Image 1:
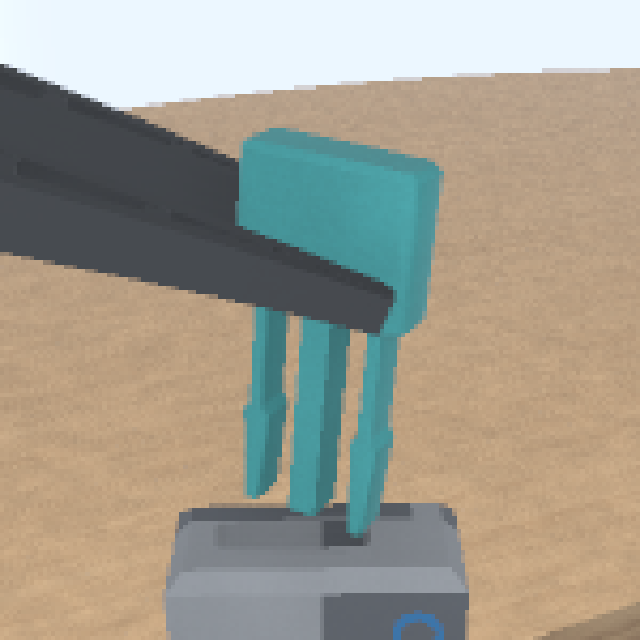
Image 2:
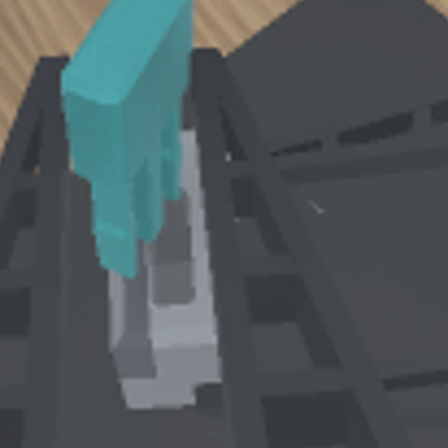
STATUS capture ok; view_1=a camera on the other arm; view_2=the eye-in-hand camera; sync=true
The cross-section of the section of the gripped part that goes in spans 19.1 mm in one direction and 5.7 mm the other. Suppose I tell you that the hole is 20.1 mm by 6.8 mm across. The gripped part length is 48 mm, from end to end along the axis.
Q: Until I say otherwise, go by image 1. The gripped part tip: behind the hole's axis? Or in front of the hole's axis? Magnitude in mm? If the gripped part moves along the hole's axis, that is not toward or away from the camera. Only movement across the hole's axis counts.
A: behind, 4.1 mm

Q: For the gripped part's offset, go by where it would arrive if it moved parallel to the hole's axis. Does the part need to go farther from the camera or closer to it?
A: Closer to the camera, by 4.1 mm.

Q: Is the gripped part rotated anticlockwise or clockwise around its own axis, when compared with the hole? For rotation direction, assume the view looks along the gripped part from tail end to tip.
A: clockwise

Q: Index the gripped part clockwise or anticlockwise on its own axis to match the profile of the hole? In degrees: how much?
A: anticlockwise, 29°

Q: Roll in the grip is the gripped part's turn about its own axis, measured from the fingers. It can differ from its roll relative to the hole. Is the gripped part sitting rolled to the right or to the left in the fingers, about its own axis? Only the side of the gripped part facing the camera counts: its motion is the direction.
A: left

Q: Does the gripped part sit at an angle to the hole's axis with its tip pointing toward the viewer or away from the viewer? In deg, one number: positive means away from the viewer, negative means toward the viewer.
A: +3

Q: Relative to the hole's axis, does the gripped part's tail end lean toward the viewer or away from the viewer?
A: toward

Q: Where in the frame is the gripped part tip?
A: (311, 505)

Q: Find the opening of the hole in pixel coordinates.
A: (292, 533)

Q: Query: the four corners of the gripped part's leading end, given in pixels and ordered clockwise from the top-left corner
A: (244, 495), (266, 477), (379, 516), (359, 536)

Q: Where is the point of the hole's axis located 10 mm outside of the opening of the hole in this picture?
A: (290, 465)

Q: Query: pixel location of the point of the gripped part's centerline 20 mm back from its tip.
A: (322, 369)

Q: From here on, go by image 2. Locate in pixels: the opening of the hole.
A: (169, 245)

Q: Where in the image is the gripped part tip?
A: (141, 228)

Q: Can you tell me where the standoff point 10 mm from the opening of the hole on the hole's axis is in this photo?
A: (165, 217)

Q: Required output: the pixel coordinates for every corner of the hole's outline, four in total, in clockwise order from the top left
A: (145, 190), (187, 187), (195, 303), (151, 306)

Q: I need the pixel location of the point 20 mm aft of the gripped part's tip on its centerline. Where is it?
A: (136, 155)

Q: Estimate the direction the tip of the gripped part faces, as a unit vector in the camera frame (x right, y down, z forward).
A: [0.03, 0.66, 0.75]

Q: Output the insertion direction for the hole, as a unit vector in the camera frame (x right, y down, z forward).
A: [0.08, 0.59, 0.80]

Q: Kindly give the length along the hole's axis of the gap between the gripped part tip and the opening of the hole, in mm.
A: 1.8 mm

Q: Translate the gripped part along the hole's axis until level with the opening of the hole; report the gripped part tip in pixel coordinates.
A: (142, 233)

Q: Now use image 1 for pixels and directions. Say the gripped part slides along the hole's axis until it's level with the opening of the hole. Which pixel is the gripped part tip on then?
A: (311, 517)

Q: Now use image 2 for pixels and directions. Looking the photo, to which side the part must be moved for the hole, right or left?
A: Right

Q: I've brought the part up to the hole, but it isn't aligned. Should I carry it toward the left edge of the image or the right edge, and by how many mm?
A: The right edge, 3.9 mm
